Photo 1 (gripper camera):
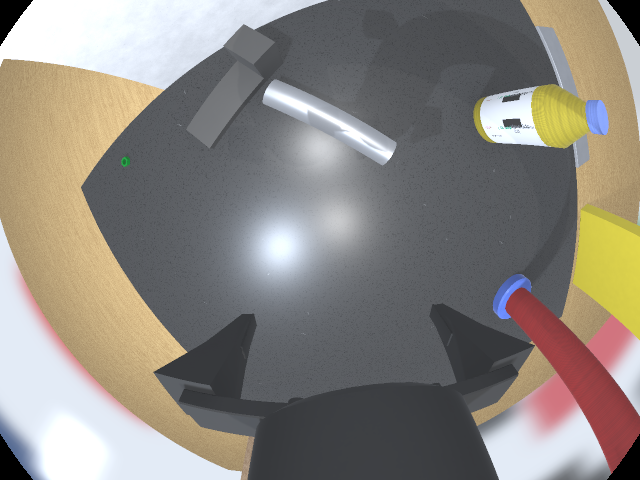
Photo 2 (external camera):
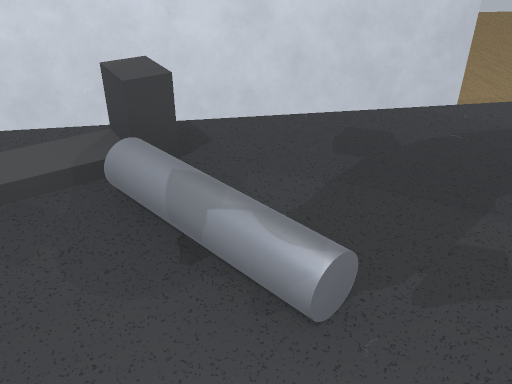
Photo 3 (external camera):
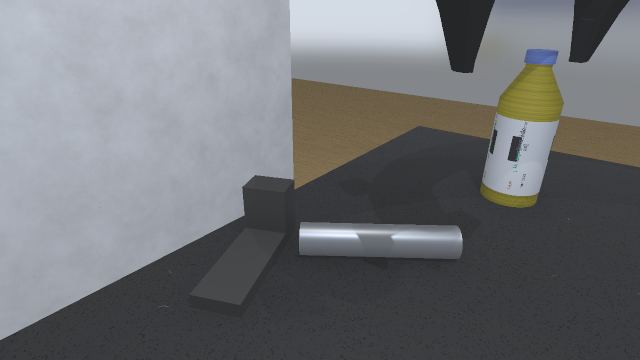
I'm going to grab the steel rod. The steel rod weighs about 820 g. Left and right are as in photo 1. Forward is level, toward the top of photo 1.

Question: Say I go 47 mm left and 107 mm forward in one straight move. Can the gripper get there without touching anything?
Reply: Yes.
